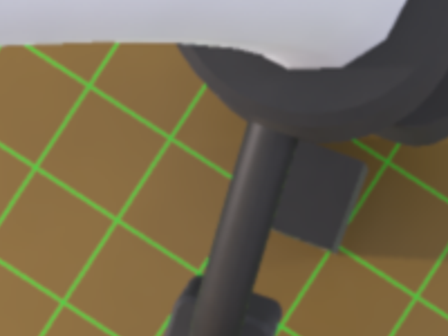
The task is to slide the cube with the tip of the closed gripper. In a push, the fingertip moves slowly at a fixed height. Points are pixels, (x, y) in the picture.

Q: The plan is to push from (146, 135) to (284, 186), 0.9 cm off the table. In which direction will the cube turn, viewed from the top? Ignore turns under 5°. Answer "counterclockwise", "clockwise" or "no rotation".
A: no rotation
